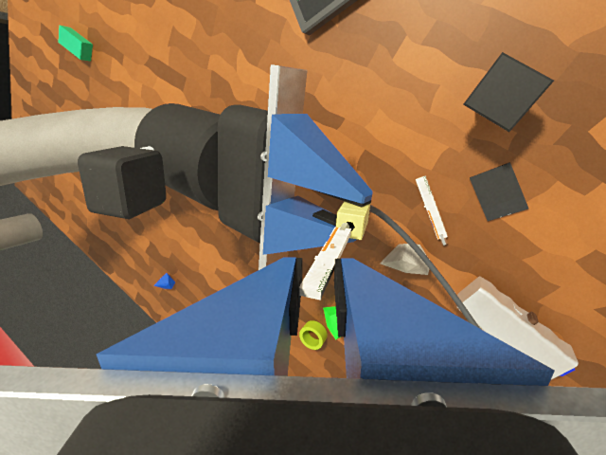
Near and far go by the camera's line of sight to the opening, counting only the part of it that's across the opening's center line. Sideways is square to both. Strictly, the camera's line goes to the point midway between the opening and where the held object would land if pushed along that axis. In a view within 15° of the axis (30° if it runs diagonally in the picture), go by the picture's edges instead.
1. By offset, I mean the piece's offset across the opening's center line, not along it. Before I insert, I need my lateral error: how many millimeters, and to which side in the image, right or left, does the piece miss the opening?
1.6 mm, left

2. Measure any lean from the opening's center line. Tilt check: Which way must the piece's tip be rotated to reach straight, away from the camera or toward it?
The tip must be rotated 1.9° away from the camera.

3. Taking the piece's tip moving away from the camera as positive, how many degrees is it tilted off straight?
-1.9°

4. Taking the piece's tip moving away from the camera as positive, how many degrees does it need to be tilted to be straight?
1.9°
